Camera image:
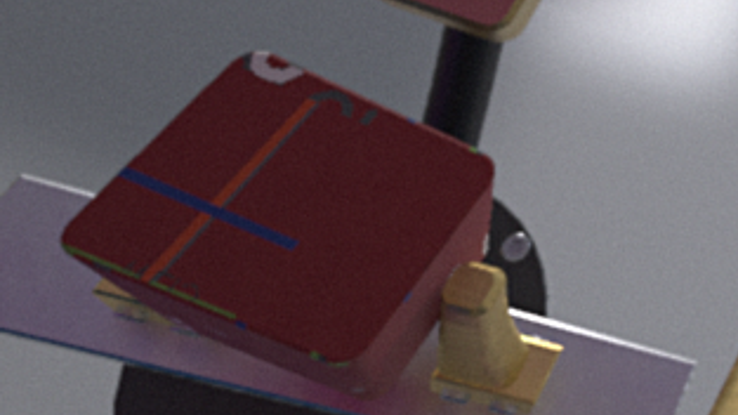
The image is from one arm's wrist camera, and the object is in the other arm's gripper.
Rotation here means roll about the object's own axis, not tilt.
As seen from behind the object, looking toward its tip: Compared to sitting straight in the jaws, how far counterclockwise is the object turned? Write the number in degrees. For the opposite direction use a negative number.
7
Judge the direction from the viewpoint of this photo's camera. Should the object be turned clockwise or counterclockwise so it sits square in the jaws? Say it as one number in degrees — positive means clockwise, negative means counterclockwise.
-7
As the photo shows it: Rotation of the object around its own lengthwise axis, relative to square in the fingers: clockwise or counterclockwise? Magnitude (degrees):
Clockwise, 7 deg
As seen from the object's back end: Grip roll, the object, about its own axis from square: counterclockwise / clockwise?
Counterclockwise
